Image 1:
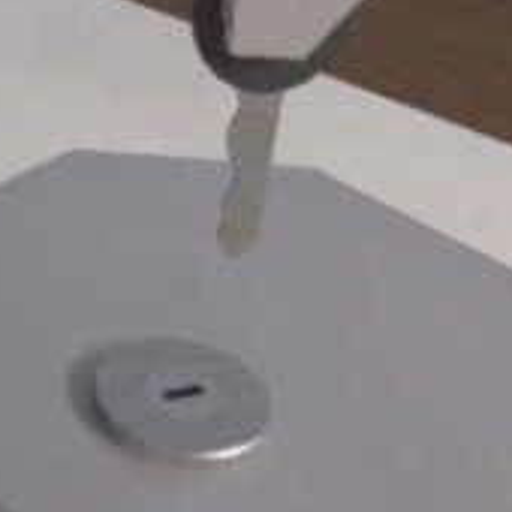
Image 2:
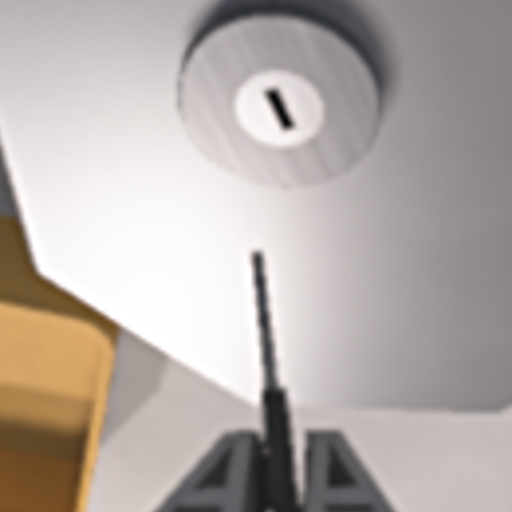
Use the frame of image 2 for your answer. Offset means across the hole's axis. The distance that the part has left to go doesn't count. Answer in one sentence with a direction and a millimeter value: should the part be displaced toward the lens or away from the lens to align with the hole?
It should be displaced 1.5 mm toward the lens.

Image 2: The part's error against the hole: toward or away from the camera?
Away

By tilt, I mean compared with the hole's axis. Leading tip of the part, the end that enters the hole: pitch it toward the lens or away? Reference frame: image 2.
Toward the lens

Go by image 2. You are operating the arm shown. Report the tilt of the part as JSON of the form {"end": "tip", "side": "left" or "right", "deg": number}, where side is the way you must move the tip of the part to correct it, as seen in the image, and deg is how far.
{"end": "tip", "side": "right", "deg": 8.0}

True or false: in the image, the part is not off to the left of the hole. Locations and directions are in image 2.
False

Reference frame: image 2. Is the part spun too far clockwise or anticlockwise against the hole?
clockwise

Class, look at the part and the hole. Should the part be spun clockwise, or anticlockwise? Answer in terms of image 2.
anticlockwise
